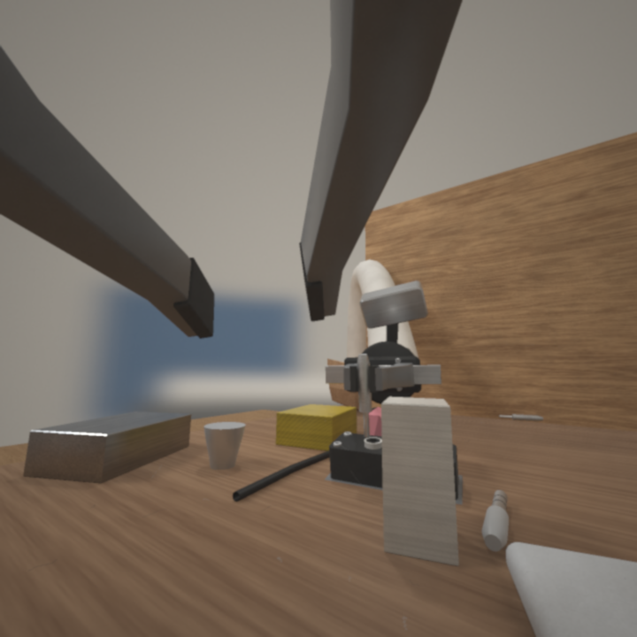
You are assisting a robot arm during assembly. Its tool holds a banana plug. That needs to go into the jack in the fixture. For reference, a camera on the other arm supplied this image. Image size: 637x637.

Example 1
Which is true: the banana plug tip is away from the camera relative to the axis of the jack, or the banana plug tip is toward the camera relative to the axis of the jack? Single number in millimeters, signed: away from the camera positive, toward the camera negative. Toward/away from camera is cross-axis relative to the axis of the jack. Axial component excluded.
2
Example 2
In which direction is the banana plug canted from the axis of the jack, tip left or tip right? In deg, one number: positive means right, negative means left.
0.0
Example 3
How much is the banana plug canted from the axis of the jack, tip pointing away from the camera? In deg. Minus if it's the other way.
0.0
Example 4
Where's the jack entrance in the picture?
(373, 440)
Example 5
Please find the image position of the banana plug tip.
(367, 437)
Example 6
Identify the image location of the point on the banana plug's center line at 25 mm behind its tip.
(365, 400)
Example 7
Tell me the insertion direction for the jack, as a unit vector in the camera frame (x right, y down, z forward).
[0.05, 1.00, -0.03]
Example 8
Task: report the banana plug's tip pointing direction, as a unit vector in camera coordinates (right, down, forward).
[0.05, 1.00, -0.03]
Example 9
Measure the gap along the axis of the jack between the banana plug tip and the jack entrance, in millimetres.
1 mm
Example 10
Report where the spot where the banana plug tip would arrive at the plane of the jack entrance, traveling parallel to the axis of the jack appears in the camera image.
(367, 439)
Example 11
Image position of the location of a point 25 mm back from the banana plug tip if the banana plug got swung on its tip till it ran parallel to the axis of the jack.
(365, 400)
